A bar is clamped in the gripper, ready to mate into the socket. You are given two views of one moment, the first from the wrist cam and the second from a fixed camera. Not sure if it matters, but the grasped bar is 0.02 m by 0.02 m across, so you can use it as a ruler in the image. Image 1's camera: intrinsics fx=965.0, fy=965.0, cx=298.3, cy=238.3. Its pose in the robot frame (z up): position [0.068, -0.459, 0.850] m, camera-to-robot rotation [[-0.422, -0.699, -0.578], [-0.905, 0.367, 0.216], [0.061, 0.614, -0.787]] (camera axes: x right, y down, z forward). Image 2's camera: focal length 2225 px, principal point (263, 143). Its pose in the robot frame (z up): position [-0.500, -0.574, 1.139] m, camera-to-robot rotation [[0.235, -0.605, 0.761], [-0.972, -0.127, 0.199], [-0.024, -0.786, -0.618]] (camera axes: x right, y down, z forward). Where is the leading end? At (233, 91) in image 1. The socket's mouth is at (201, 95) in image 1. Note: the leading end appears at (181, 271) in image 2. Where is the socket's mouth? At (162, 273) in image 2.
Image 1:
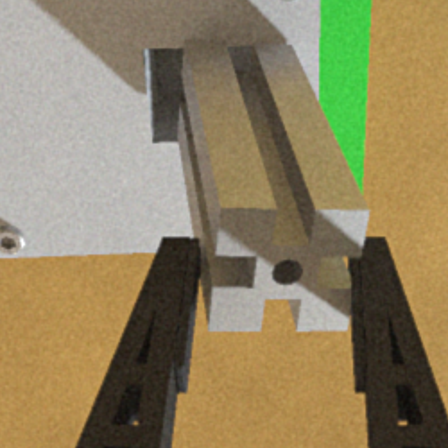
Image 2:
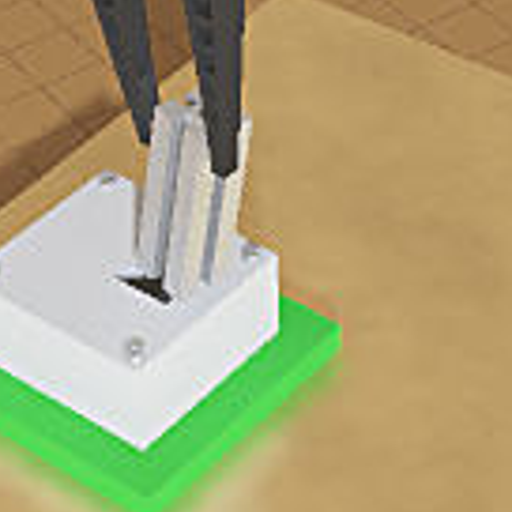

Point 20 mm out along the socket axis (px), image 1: (199, 152)
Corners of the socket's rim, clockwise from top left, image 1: (142, 48), (252, 45), (256, 139), (152, 143)
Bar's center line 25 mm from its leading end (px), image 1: (251, 151)
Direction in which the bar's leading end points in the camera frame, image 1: [-0.17, -0.53, 0.83]
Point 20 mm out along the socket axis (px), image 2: (158, 223)
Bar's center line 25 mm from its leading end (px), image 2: (190, 209)
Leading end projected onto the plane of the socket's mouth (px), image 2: (182, 277)
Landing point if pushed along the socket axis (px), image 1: (233, 85)
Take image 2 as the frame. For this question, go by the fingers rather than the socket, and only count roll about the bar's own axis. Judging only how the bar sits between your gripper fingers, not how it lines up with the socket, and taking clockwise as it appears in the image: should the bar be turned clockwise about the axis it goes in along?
No
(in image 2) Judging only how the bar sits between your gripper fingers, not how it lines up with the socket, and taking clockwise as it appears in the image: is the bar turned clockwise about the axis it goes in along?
Yes
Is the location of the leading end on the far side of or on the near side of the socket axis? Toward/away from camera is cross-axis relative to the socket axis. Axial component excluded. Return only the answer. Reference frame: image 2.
Near side
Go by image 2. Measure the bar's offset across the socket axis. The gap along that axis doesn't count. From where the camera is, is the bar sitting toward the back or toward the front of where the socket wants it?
front
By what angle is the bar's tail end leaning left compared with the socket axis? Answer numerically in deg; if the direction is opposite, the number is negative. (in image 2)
-9
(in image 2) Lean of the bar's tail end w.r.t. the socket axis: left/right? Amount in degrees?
Right, 9°
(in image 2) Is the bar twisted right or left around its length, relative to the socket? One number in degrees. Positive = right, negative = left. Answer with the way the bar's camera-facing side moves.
-8
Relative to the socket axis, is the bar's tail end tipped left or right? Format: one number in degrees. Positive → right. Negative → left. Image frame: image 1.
6
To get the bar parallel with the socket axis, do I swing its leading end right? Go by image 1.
Yes
